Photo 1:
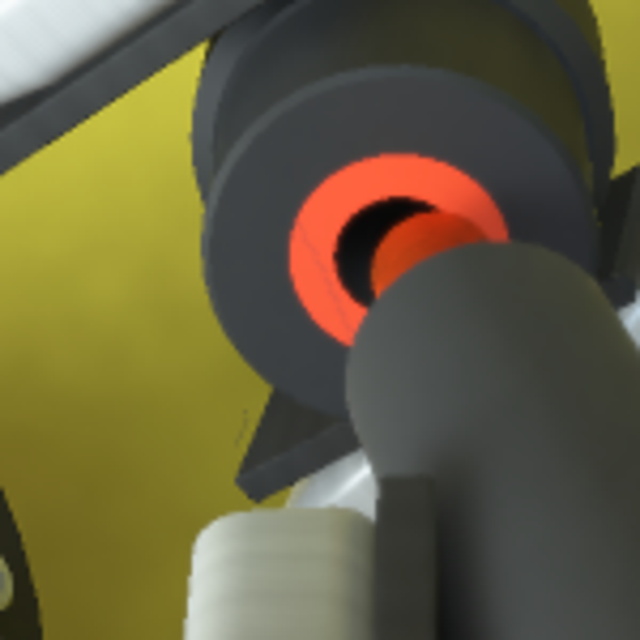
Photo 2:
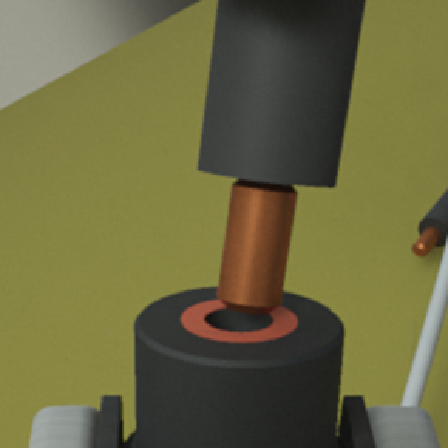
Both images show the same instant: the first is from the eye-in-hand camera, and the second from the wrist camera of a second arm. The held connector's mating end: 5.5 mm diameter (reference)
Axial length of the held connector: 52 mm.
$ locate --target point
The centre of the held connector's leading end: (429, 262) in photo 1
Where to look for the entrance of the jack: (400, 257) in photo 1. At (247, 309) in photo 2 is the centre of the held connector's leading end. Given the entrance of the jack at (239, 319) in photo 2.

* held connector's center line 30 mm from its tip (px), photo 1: (608, 615)
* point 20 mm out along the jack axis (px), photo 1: (394, 478)
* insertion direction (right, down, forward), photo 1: [0.00, -0.46, 0.89]
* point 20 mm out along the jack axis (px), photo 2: (246, 72)
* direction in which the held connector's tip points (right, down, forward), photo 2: [-0.12, 0.96, 0.25]
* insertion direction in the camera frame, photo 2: [0.00, 0.91, 0.41]
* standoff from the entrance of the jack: 0.5 mm
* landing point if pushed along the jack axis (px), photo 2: (247, 315)
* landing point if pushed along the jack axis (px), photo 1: (429, 257)

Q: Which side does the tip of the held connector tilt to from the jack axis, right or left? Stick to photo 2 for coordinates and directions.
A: left

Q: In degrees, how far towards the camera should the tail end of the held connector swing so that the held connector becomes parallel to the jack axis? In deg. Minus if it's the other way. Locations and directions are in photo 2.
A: 10.1

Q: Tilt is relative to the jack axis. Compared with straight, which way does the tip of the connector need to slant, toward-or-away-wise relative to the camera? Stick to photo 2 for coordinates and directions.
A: Away from the camera

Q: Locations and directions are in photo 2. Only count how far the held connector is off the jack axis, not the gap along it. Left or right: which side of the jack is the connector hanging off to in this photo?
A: right

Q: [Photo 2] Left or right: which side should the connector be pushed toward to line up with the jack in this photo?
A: left

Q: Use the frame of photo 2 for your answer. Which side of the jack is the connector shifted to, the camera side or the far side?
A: The far side, 1.1 mm.

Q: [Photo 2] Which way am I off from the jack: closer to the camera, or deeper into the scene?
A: Deeper into the scene.

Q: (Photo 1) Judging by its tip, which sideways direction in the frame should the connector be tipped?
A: Right

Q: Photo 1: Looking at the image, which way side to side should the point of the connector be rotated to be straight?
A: Right
